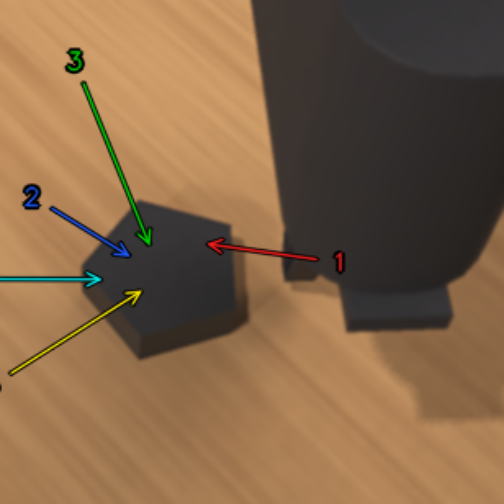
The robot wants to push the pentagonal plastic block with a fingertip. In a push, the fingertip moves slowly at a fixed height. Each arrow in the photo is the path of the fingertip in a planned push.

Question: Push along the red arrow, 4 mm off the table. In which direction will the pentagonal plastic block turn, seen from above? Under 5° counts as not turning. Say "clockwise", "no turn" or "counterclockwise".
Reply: counterclockwise
